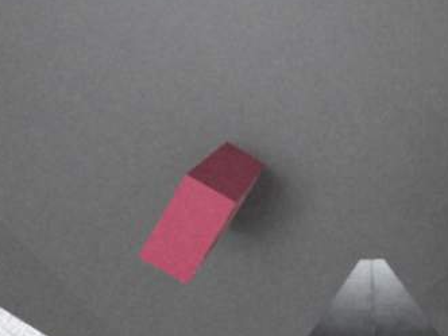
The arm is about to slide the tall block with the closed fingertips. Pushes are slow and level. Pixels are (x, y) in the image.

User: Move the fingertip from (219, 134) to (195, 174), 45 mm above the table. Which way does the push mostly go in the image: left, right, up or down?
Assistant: down

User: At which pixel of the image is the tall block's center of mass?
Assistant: (209, 205)

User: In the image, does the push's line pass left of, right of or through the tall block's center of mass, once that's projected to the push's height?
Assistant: Left of it

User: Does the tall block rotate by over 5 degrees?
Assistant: Yes.
